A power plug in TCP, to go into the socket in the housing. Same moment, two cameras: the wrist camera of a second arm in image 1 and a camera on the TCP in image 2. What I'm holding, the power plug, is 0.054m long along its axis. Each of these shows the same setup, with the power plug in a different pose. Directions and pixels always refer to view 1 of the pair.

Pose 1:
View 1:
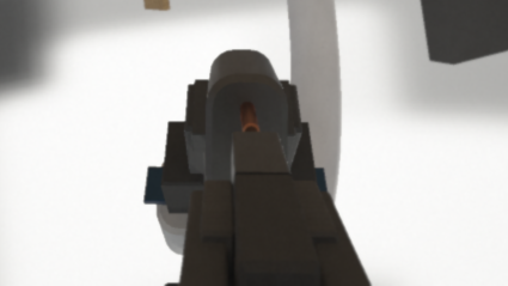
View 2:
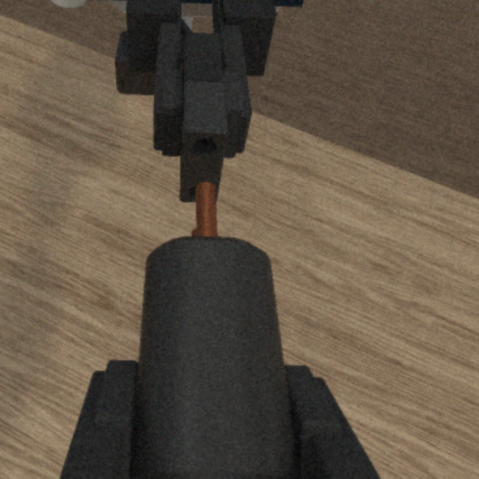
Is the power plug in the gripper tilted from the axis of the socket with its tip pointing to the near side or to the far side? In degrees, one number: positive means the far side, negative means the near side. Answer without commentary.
0
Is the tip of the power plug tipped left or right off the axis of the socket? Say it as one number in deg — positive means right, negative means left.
0
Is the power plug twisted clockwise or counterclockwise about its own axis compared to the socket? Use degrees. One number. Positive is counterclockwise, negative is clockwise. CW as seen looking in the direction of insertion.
0
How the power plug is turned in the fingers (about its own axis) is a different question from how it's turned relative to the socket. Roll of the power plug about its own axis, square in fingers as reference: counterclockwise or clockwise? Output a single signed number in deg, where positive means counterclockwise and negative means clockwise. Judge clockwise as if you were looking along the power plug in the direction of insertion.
0
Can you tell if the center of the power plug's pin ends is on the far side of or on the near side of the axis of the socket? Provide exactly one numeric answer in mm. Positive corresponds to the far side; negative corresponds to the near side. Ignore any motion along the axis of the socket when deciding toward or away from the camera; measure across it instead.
0.0

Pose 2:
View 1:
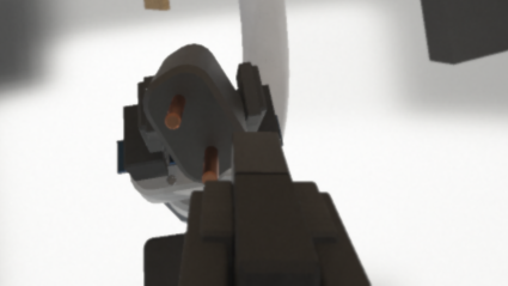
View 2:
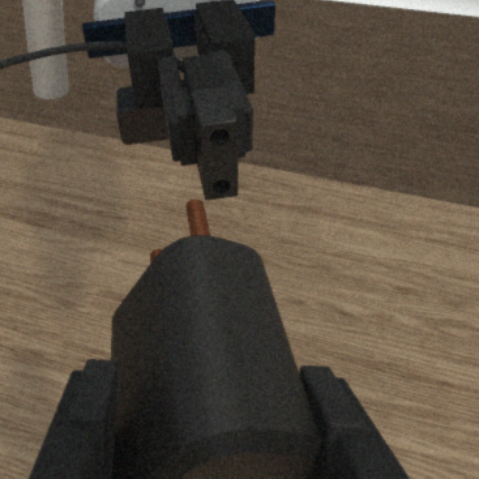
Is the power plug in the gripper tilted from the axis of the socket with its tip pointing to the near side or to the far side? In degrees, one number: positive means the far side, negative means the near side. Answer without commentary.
0
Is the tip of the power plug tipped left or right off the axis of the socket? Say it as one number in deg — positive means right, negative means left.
0
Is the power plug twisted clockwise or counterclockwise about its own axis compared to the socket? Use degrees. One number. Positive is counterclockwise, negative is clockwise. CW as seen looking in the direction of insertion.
-33
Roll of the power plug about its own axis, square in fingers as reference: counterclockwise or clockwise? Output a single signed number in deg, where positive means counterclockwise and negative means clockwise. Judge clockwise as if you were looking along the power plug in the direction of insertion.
-27

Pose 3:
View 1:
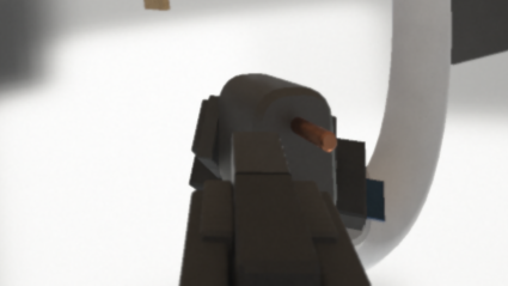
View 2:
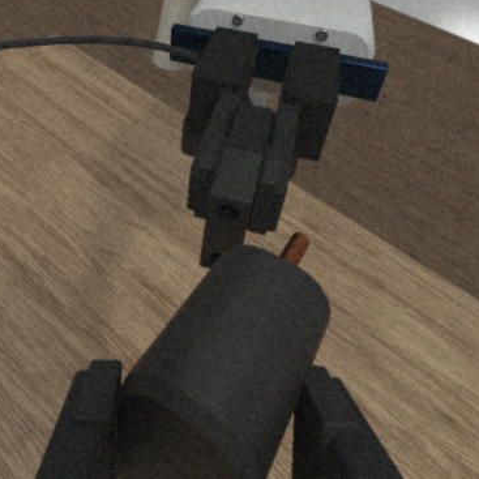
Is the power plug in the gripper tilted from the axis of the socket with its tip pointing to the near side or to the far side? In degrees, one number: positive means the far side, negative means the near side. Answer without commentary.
-3
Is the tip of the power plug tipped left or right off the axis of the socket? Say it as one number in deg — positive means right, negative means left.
18
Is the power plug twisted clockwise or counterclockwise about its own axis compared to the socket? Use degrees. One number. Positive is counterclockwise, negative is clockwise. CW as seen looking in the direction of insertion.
0
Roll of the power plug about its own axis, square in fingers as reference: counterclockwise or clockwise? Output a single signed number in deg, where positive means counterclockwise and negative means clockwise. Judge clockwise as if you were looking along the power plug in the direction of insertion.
-6

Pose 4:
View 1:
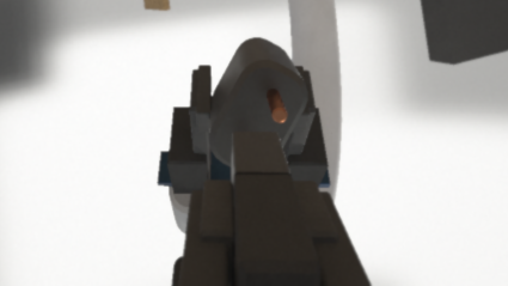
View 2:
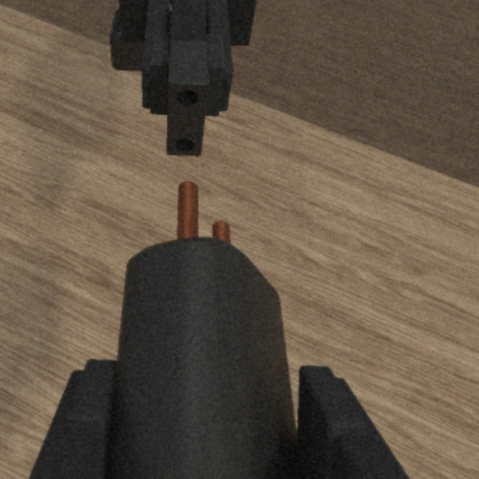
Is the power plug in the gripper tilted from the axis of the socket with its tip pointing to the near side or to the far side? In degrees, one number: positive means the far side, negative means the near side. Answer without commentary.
2
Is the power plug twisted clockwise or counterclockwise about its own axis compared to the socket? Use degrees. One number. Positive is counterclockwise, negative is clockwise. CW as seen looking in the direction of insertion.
28
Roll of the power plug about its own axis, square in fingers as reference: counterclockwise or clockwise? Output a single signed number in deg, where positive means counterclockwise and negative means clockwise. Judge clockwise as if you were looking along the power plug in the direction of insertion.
28
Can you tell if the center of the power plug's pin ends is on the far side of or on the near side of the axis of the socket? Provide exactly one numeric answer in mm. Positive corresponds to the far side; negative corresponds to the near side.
1.0

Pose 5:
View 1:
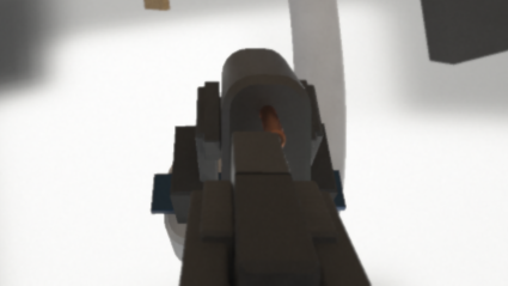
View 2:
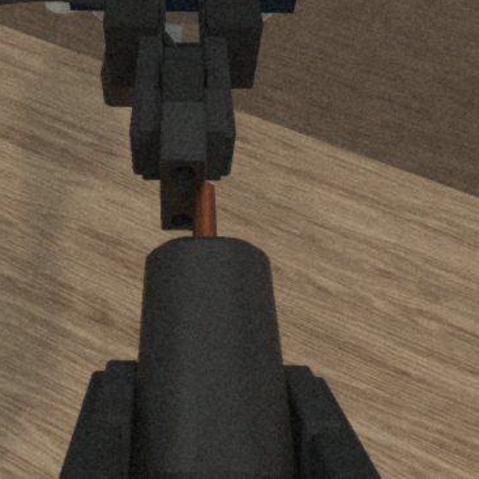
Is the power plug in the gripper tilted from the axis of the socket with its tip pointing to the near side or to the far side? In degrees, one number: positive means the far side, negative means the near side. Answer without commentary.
0
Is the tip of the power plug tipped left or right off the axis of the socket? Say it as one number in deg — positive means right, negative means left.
1
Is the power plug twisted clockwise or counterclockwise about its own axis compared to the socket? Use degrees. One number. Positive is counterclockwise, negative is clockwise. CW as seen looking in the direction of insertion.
0
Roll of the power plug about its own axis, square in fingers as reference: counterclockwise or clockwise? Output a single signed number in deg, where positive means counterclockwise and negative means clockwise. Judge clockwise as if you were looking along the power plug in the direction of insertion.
1
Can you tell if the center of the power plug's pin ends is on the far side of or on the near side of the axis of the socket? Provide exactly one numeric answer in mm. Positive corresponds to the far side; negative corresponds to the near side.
-1.6

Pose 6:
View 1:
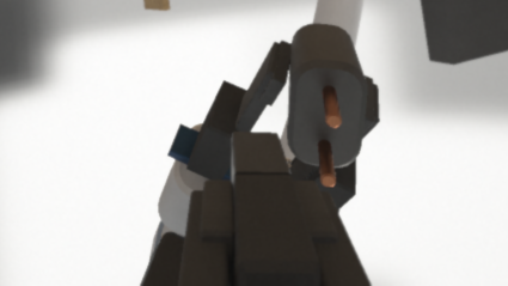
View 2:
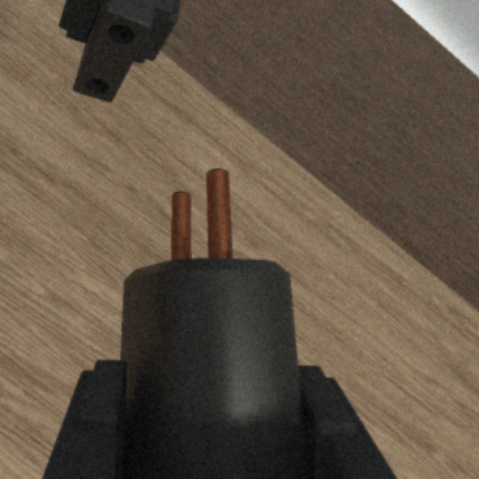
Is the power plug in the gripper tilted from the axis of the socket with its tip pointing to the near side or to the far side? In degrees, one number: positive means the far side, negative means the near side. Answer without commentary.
8
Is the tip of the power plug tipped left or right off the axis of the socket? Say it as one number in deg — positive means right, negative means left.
-13
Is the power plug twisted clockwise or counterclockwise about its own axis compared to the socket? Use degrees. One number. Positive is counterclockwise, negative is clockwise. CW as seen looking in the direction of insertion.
2
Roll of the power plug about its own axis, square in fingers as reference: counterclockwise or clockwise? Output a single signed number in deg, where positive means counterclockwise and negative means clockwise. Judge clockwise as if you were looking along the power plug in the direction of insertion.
-20
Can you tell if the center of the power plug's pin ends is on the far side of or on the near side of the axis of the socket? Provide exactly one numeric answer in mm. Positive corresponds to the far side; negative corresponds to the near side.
9.2
